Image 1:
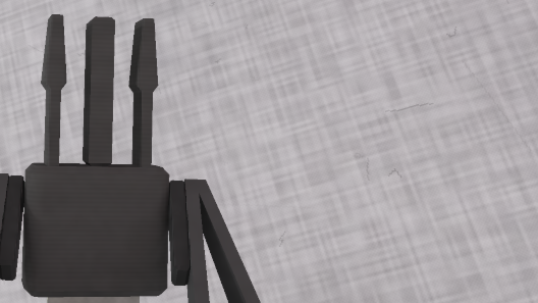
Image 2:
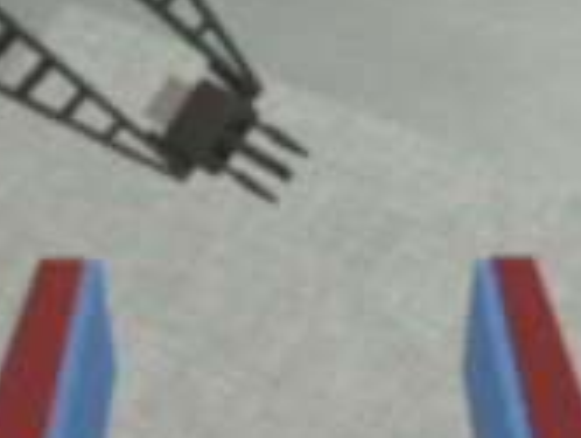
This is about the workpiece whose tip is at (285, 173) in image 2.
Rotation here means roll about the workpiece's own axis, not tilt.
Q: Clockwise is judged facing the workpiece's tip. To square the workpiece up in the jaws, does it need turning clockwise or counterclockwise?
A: Clockwise
